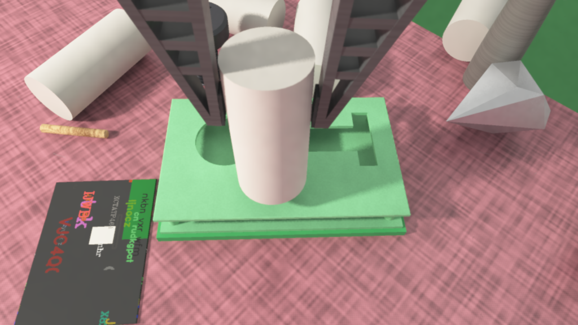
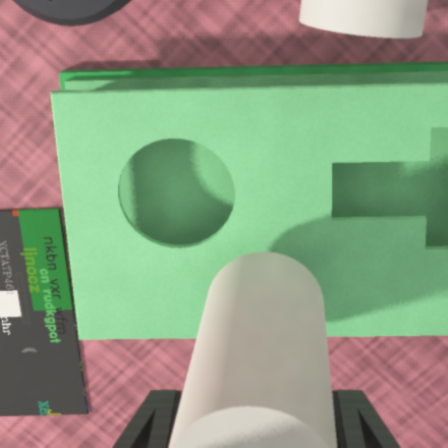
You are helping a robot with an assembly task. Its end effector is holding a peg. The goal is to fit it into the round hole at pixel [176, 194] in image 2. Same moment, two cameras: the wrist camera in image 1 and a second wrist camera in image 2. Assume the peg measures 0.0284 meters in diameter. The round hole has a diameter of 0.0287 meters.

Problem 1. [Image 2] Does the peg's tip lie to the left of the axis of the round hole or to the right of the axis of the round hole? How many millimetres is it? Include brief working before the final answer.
Tip at (265, 306), round hole at (176, 194)
Gap along the axis ≈ 9.5 mm
Pushed straight in, it lands at (265, 287)
Its miss has a component of 102.9 px to the right
Scale that way ≈ 4.01 px/mm
Offset = 102.9 / 4.01 = 25.7 mm
Final answer: right, 25.7 mm

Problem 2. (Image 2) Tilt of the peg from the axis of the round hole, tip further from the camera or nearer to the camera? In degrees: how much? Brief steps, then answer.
If it were straight, the peg would be seen about 30° from end-on
It's seen about 27° from end-on
Its tail end leans 30 - 27 = 3° nearer to the camera, so its tip points further from the camera
Final answer: further, 3 deg

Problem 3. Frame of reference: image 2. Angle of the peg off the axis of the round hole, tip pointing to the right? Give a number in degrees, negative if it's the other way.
2

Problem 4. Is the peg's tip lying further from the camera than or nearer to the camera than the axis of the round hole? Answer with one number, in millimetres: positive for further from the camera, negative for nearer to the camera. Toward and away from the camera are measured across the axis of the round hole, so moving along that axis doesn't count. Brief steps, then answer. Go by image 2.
Image 2: tip at (265, 306), round hole at (176, 194)
Image 1: tip at (272, 175), round hole at (226, 139)
Let g be the gap along the axis, d the offset away from image 2's camera, and s the offset to the right in image 2
s ≈ 25.6 mm
In image 2 it looks 18.3 mm out along the axis: 0.38 g + 0.91 d - 0.18 s = 18.3
In image 1 it looks -17.5 mm out along the axis: 0.6 g - 0.75 d - 0.29 s = -17.5
Solving: g = 9.6 mm, d = 21.1 mm
Final answer: 21.1
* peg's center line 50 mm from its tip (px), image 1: (268, 86)
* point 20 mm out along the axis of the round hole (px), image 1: (221, 112)
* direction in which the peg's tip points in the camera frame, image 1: [-0.01, 0.59, 0.81]
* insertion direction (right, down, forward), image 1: [-0.03, 0.55, 0.84]
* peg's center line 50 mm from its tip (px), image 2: (254, 437)
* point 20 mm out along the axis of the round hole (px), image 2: (164, 227)
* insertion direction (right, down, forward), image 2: [0.02, -0.30, 0.95]
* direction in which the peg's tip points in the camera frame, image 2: [0.05, -0.26, 0.97]
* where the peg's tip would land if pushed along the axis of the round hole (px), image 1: (272, 186)

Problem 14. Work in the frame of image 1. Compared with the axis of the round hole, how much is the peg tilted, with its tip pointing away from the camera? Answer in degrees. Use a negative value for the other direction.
-3

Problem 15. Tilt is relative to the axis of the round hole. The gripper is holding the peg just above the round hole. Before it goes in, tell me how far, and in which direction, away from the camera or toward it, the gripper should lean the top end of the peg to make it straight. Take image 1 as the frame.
3 degrees, toward the camera
